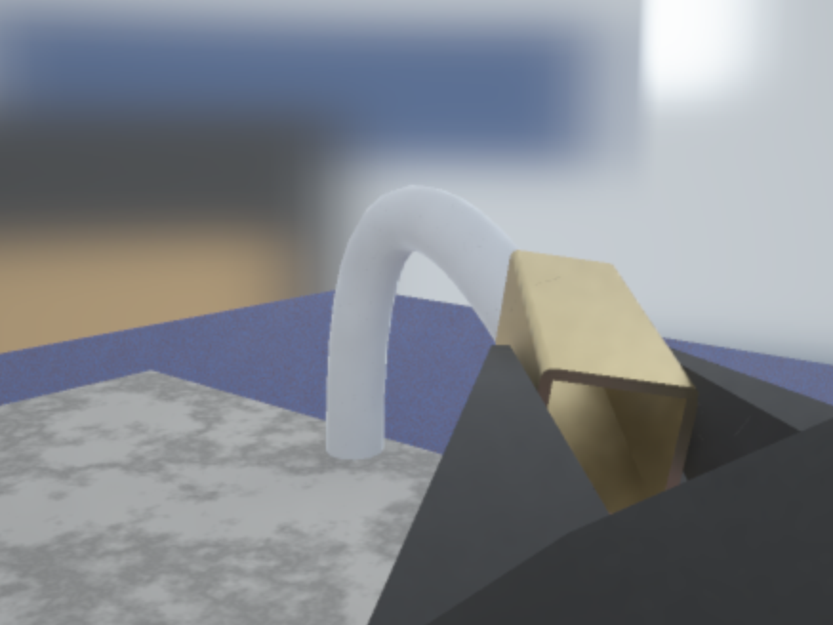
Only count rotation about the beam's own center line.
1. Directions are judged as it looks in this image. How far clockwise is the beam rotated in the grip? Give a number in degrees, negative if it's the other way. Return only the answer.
8
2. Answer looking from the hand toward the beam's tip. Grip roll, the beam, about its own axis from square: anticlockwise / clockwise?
clockwise
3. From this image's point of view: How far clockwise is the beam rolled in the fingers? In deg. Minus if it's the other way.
8
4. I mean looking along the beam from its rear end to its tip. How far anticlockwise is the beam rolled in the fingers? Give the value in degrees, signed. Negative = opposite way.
-8
